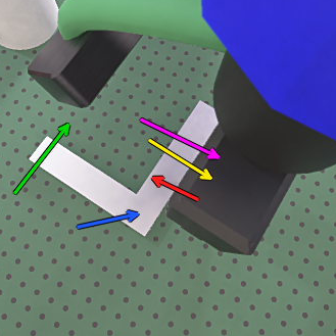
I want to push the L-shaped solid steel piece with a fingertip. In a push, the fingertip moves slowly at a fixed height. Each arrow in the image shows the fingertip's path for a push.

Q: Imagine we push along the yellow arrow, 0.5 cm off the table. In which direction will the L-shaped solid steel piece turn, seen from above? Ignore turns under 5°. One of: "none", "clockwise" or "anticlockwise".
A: clockwise
